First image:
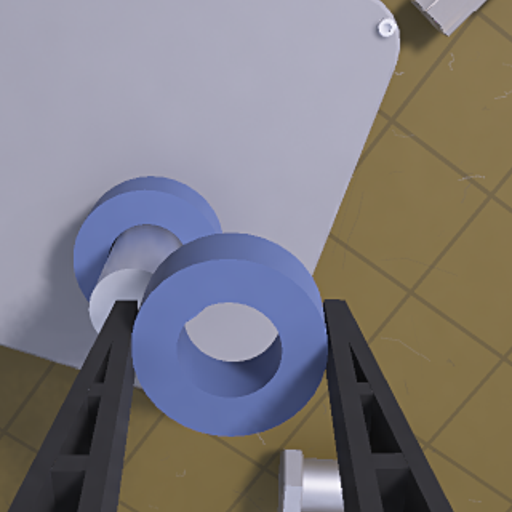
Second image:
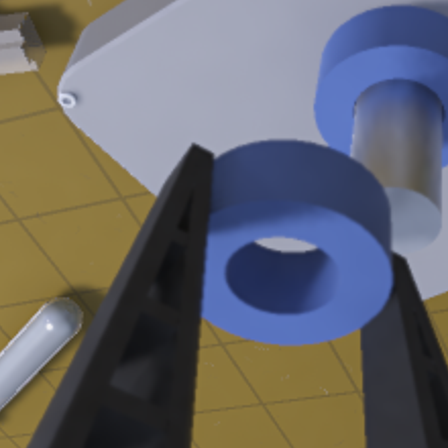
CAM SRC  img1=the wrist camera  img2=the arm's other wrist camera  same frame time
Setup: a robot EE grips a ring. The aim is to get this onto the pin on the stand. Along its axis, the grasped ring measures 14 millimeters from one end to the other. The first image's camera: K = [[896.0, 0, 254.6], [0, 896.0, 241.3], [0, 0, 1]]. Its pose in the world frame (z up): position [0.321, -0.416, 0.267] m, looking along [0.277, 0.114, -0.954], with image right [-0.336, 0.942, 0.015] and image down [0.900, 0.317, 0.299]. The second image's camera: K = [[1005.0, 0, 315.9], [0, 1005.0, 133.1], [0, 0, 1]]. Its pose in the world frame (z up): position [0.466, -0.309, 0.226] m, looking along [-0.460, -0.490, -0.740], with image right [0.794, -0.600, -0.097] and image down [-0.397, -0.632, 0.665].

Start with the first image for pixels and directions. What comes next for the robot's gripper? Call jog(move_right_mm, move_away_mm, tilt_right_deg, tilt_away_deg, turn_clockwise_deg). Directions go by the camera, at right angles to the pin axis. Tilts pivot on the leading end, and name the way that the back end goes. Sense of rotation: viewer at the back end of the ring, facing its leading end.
jog(-18.8, 5.2, 1, -2, 0)
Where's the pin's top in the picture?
(133, 310)
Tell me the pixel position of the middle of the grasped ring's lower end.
(232, 317)
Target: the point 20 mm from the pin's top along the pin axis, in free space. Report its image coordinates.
(120, 353)
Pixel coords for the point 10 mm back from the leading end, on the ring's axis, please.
(230, 341)
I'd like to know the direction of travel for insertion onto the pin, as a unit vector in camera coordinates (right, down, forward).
[-0.02, -0.30, 0.95]
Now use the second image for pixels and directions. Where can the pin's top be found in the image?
(392, 221)
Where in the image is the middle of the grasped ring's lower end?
(289, 214)
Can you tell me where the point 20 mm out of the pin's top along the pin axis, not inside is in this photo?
(387, 312)
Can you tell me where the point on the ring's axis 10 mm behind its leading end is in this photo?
(284, 260)
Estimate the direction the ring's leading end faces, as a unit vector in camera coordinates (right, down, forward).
[0.05, -0.65, 0.75]
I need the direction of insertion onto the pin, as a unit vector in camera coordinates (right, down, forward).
[0.10, -0.67, 0.74]
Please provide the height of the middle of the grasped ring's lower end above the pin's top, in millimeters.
9 mm
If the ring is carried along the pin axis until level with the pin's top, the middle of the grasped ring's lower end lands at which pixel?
(295, 178)
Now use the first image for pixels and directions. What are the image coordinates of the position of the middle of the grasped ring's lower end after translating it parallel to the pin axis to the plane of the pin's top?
(232, 301)
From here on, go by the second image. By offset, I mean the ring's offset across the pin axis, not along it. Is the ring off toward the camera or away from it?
toward
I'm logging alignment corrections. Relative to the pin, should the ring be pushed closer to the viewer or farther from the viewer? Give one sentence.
It should be pushed farther from the viewer.
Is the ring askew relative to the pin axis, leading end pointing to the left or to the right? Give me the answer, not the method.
Left
